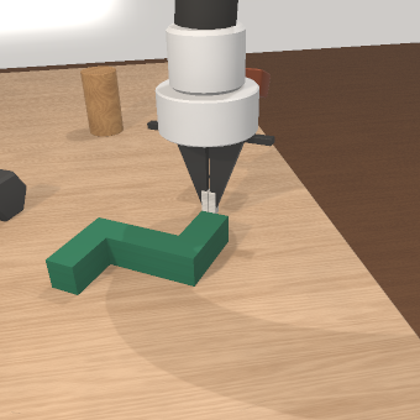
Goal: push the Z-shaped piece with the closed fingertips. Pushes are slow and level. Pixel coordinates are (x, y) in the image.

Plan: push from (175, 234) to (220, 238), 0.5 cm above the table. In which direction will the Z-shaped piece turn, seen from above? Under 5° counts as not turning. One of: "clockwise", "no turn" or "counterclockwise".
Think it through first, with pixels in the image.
In the image, it goes mostly right.
The center of mass is at (144, 250). Projected to the push's height, it's at (145, 258).
The push's line passes above the center of mass.
Pushing right, above the center of mass, turns it clockwise.
Answer: clockwise
